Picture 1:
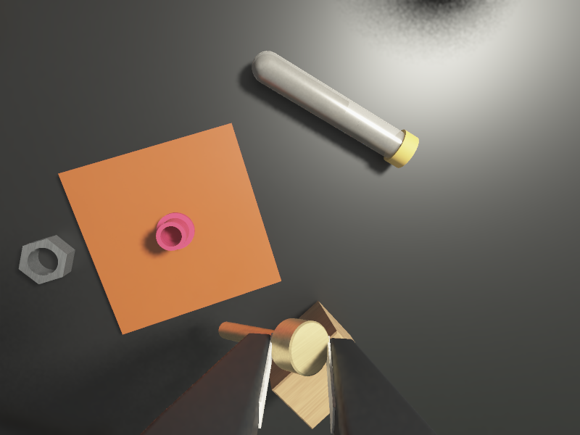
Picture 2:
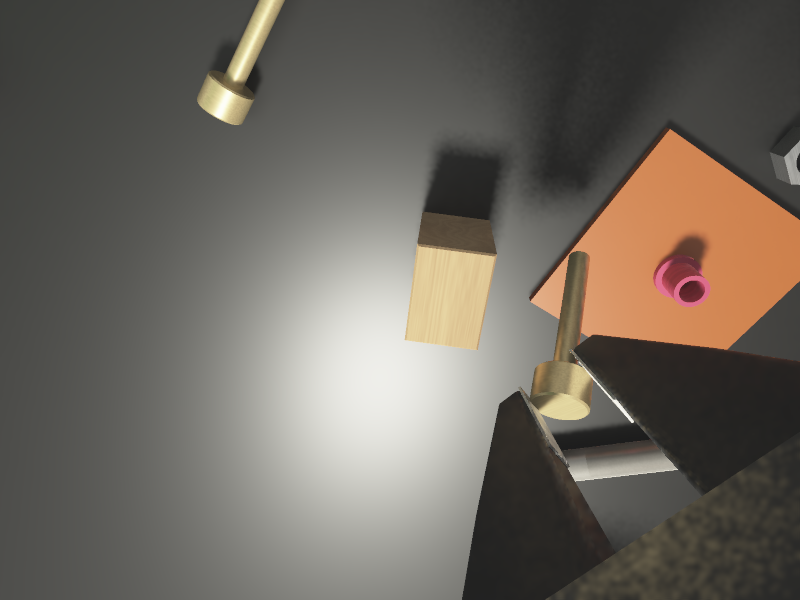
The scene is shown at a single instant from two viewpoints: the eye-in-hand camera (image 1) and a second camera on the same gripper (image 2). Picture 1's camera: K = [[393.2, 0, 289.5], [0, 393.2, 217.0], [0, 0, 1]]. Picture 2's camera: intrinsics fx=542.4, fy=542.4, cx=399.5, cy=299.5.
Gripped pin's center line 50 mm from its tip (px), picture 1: (310, 348)
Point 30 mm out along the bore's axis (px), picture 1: (156, 254)
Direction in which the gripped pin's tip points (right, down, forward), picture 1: [-0.60, 0.12, 0.79]
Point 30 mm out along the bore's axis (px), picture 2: (736, 337)
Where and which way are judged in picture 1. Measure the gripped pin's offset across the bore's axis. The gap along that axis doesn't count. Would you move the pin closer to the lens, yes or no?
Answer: Yes
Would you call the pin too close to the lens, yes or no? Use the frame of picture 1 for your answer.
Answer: No
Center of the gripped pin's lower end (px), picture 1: (225, 330)
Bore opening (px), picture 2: (692, 291)
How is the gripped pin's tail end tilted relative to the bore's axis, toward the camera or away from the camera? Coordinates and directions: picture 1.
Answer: Toward
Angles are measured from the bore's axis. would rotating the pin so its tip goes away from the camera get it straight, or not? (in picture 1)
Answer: no
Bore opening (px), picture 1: (171, 236)
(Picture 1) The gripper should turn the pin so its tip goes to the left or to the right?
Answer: So the tip goes to the right.
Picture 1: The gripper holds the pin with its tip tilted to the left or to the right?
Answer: The tip is tilted to the left.
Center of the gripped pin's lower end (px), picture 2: (579, 257)
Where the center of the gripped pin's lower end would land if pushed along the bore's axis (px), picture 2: (574, 250)
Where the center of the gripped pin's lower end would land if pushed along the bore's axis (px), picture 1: (226, 322)
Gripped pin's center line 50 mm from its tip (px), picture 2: (559, 406)
